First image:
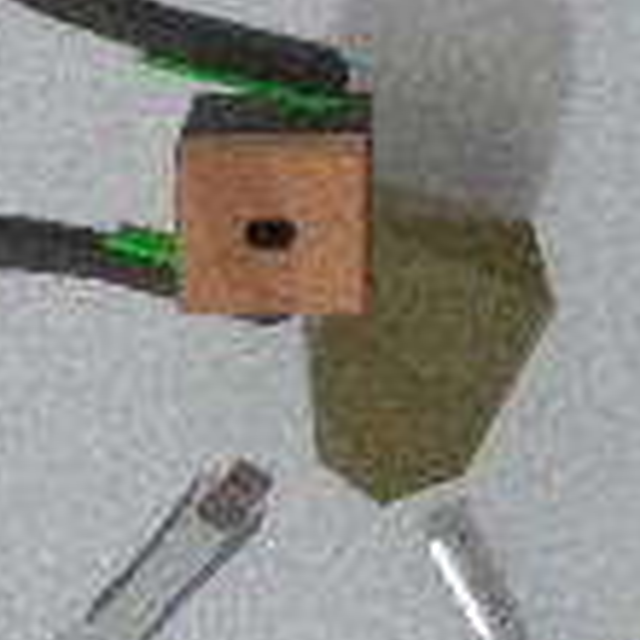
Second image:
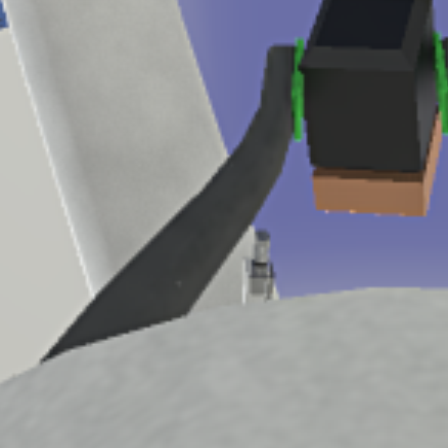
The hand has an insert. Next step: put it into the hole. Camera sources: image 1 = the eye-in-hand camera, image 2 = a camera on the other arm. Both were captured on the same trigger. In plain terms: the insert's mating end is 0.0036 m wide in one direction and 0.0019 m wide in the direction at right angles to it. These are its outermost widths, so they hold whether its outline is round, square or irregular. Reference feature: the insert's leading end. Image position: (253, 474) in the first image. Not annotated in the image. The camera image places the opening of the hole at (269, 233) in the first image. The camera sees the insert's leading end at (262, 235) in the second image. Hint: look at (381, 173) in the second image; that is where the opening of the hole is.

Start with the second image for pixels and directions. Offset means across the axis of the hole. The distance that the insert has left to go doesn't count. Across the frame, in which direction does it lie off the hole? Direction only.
left

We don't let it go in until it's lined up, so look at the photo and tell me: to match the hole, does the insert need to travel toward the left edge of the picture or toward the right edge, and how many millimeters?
Toward the right edge, 17 mm

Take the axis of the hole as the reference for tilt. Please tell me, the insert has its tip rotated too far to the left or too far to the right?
Too far to the right.

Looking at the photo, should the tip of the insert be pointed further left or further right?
It should be pointed further left.

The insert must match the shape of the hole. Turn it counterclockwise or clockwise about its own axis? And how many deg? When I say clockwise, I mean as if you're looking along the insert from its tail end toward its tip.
Can't tell exactly from this view: probably between 3.0° counterclockwise and 34.0° counterclockwise. A closer look or another angle would help.

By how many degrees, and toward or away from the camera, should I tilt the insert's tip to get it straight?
16.7 degrees, toward the camera.

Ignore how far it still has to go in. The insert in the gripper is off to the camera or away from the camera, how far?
Away from the camera, 4 mm.
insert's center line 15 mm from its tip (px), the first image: (176, 560)
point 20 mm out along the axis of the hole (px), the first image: (254, 305)
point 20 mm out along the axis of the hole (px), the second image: (392, 290)
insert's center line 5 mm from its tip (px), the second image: (259, 270)
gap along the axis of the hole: 11 mm
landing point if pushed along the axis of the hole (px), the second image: (253, 171)
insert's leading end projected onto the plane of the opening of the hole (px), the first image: (262, 428)

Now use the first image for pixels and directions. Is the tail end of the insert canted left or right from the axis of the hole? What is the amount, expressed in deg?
17.5° left
